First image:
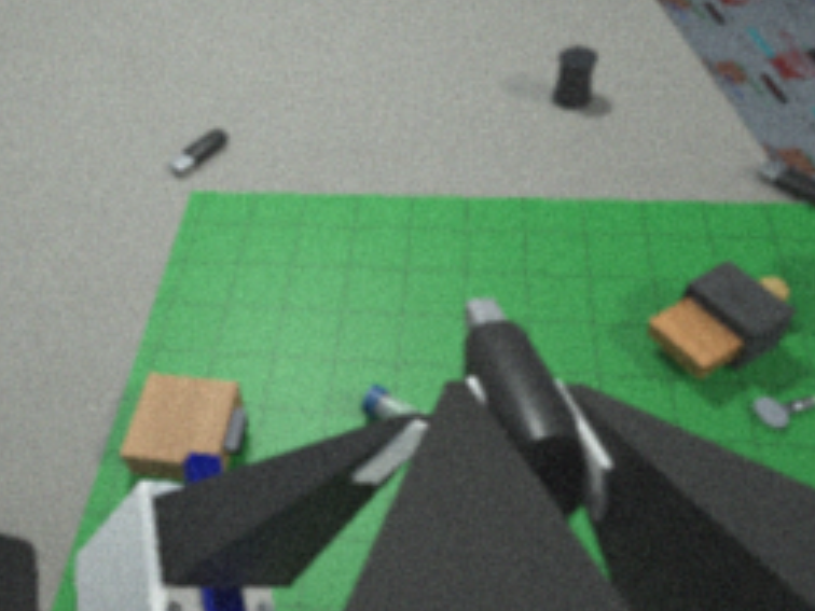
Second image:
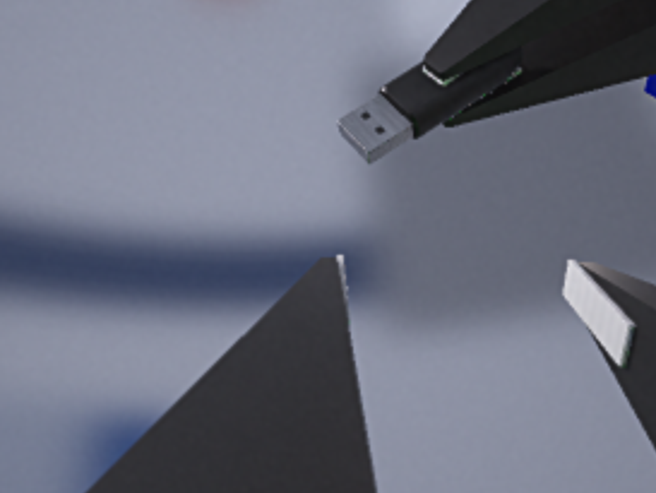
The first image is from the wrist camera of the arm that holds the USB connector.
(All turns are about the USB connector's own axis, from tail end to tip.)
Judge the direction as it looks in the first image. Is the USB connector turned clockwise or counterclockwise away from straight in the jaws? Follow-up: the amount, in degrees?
counterclockwise, 6 degrees
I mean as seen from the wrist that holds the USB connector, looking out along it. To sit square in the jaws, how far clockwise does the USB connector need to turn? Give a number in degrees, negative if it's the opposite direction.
6
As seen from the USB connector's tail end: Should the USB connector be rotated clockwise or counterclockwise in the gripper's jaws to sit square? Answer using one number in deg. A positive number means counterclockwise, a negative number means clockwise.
-6
